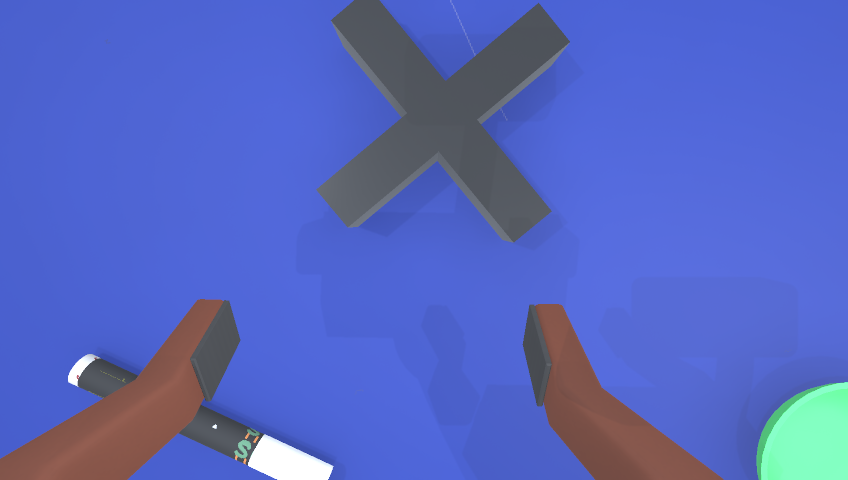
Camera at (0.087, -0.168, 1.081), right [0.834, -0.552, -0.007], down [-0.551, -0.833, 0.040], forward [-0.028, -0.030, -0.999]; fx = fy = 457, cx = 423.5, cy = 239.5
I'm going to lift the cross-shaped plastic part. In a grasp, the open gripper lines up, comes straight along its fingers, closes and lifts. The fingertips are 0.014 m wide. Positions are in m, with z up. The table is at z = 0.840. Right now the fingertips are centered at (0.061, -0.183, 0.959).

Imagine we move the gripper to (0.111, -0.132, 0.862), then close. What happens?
It's held firmly, and lifts cleanly.

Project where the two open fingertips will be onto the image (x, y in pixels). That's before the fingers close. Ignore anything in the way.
(346, 128) and (510, 130)

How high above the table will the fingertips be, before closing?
0.022 m

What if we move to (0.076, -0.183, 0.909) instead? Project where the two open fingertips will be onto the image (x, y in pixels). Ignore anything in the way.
(323, 270) and (530, 273)

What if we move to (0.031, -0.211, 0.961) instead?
(195, 469) and (486, 473)
